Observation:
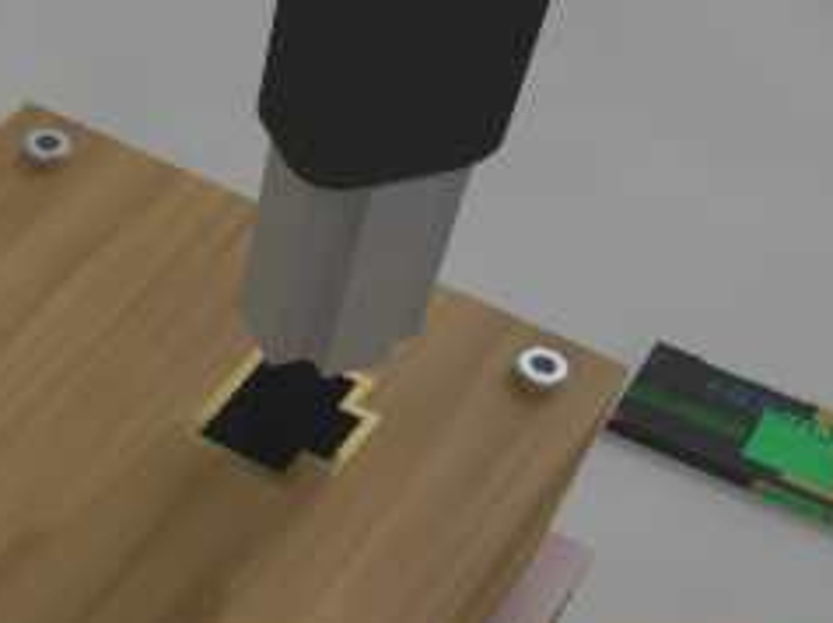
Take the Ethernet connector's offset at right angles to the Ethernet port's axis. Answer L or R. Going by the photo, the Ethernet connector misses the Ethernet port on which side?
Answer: R
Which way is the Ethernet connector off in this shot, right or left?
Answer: It's off to the right.
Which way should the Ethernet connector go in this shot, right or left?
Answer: It should go left.
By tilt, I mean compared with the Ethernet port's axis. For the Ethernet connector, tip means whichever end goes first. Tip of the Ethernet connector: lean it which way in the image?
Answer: Left
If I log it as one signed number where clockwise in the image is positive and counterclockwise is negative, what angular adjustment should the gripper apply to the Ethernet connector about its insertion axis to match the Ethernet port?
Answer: -40.4°
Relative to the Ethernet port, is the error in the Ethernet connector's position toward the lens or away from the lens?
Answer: Away from the lens
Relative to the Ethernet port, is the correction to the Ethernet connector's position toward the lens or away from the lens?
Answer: Toward the lens
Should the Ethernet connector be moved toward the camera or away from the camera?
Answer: toward the camera
